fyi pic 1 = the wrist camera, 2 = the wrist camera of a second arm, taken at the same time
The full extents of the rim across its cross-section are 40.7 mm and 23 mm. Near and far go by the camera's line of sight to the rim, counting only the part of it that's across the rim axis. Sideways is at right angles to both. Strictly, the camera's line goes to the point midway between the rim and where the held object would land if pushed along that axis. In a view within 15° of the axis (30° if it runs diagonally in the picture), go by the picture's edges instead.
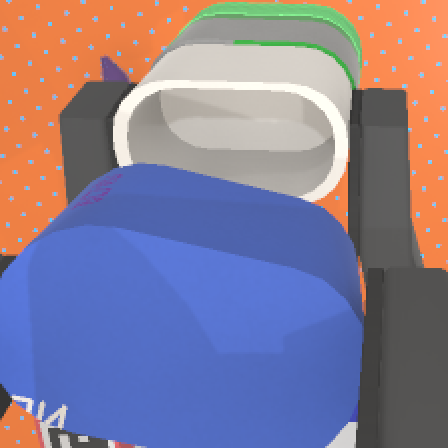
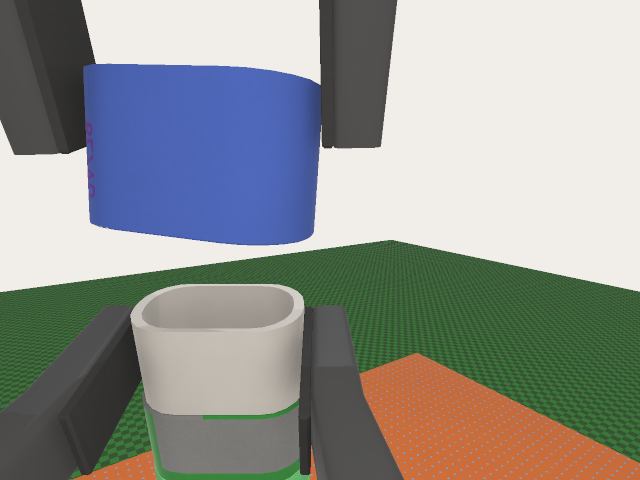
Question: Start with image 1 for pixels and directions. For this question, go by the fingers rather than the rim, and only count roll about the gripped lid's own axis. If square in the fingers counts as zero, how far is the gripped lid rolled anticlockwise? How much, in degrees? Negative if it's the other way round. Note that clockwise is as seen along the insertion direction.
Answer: -14
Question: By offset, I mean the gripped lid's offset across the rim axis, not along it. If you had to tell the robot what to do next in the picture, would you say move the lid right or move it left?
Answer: I'd say move it left.
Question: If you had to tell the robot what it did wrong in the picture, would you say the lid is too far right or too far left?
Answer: I'd say it's too far right.
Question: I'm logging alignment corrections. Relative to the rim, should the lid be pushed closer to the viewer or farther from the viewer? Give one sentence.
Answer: It should be pushed closer to the viewer.
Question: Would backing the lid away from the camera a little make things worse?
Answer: Yes
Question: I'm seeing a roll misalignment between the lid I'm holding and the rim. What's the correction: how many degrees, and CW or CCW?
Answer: 14° CCW
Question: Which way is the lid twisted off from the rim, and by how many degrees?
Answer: Clockwise, 14°
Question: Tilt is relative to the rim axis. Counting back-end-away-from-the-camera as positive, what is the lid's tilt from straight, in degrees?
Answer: -10 degrees
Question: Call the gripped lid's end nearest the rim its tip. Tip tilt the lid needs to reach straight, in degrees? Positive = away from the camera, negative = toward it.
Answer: -10°
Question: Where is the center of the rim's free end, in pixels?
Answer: [231, 144]
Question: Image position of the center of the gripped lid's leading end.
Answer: [213, 262]
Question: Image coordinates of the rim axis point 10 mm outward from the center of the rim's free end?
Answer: [220, 168]
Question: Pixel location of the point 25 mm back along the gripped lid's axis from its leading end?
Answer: [185, 342]
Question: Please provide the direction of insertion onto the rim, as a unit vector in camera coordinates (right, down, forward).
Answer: [0.00, -0.36, 0.93]
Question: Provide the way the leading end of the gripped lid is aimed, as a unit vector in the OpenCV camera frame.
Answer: [-0.08, -0.20, 0.98]
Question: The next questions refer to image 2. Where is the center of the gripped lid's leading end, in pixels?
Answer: [204, 225]
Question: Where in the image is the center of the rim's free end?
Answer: [220, 305]
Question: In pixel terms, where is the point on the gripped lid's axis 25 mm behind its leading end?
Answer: [206, 94]
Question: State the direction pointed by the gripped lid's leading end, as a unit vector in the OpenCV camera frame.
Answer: [-0.07, 0.98, 0.20]
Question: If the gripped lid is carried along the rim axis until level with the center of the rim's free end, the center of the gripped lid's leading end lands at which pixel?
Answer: [215, 326]
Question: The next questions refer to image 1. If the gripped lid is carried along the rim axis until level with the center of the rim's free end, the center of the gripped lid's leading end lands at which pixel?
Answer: [239, 194]
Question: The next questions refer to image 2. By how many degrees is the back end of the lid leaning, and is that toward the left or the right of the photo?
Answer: 6°, toward the right.
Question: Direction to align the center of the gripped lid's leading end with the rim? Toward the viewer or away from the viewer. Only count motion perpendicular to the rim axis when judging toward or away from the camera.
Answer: away
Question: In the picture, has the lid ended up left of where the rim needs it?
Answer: Yes
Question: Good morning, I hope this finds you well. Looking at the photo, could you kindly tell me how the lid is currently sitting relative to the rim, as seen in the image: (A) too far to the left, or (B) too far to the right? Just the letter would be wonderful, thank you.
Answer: A
